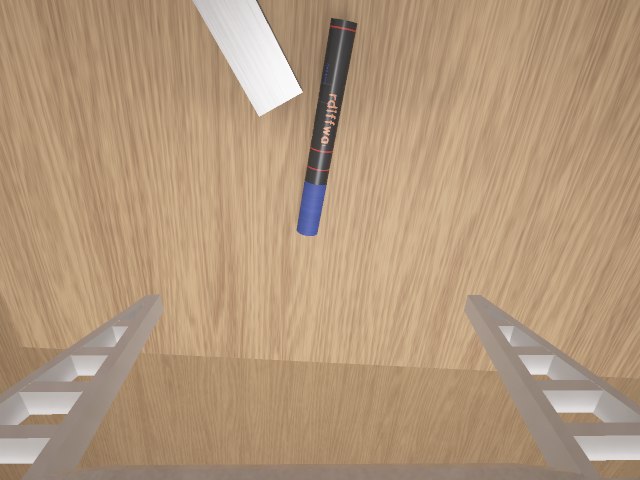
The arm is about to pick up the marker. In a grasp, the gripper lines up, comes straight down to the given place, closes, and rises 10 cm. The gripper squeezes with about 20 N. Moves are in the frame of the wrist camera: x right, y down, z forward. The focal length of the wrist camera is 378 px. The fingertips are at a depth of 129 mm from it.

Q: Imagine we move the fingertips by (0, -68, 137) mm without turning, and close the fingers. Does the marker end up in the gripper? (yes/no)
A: yes
